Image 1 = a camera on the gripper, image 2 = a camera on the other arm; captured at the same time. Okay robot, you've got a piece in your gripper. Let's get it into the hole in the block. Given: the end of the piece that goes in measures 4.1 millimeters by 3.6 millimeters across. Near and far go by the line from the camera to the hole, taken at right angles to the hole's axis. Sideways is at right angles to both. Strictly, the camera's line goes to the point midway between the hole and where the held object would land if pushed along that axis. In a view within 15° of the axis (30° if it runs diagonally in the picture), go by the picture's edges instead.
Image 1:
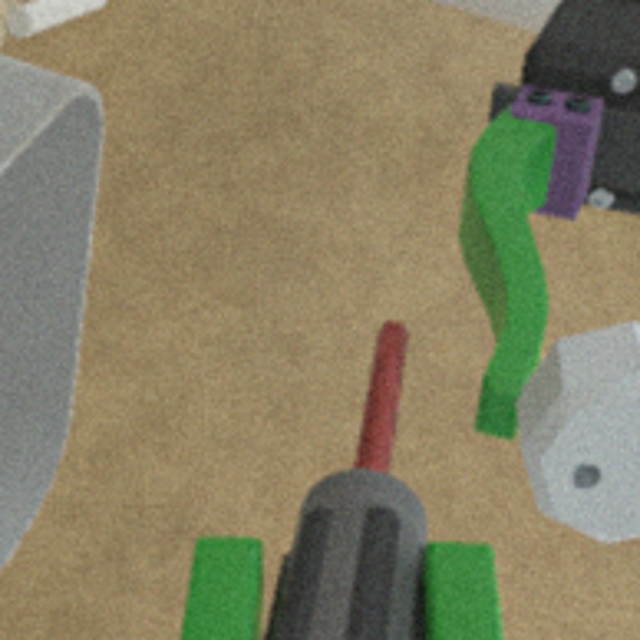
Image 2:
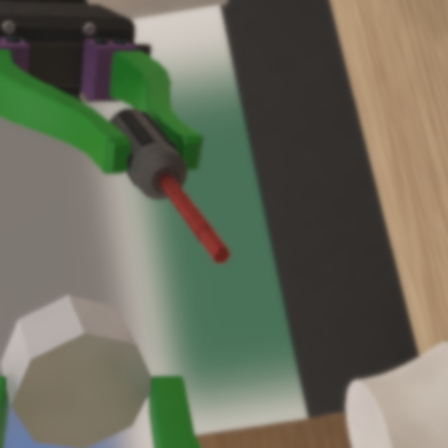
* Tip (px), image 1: [393, 332]
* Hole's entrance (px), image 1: [586, 476]
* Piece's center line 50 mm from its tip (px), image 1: [357, 558]
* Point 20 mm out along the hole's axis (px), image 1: [599, 566]
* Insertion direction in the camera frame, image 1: [0.08, -0.51, 0.86]
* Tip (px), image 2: [221, 256]
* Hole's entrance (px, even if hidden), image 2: [89, 351]
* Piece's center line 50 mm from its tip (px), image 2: [155, 167]
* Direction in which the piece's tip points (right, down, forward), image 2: [0.19, 0.52, -0.84]
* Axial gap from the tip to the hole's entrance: 0.5 mm
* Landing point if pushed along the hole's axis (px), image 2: [222, 257]
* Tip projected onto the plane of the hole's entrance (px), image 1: [393, 330]

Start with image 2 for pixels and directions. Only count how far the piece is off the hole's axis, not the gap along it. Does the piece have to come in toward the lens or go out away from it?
out

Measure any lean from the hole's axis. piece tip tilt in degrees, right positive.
-3

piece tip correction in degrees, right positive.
3

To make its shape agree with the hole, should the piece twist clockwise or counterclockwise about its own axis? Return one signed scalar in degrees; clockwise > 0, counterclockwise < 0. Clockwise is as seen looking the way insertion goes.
4

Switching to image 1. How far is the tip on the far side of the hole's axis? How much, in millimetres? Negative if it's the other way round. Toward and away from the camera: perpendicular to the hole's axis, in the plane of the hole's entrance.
-24.5

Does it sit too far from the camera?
No.
